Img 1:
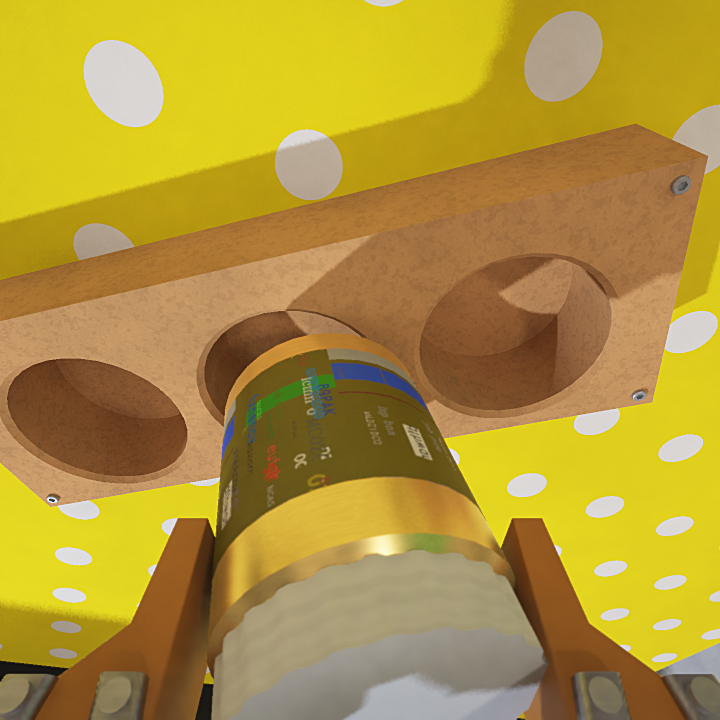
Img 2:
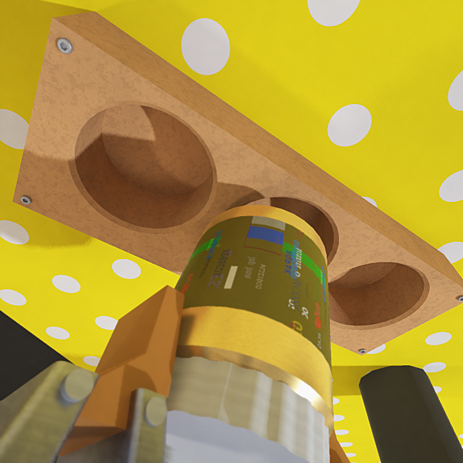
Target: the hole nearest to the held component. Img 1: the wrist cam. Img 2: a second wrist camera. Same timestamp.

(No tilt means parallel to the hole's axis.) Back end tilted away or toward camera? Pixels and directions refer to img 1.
toward
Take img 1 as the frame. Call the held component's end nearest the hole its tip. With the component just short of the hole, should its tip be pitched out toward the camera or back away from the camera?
Out toward the camera
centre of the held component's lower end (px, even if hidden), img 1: (323, 413)
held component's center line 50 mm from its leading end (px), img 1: (352, 553)
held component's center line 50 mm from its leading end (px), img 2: (239, 352)
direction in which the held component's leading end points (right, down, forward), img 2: [0.23, -0.57, 0.79]
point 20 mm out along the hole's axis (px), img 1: (289, 434)
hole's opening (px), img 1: (294, 389)
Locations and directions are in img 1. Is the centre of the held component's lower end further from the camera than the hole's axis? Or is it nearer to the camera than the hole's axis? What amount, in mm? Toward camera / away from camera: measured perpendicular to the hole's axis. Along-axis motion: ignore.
nearer, 3.1 mm
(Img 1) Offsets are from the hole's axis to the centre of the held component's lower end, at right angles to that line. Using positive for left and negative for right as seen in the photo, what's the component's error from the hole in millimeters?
-9.7 mm
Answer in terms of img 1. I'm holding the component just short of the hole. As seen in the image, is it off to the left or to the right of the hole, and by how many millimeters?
To the right, 9.7 mm
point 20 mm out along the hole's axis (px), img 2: (278, 277)
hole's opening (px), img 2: (275, 248)
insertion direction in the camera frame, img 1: [-0.03, -0.62, 0.78]
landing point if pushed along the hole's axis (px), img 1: (324, 385)
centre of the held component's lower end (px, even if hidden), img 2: (261, 256)
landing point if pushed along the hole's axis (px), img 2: (260, 239)
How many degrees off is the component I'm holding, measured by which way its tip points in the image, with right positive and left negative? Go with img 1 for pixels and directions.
-9°
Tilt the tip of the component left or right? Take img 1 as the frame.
Right
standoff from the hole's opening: 12.8 mm
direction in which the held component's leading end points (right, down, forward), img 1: [-0.20, -0.52, 0.83]
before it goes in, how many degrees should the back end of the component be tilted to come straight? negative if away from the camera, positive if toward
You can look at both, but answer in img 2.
-5°
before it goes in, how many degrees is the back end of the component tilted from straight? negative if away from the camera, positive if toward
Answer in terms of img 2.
+5°
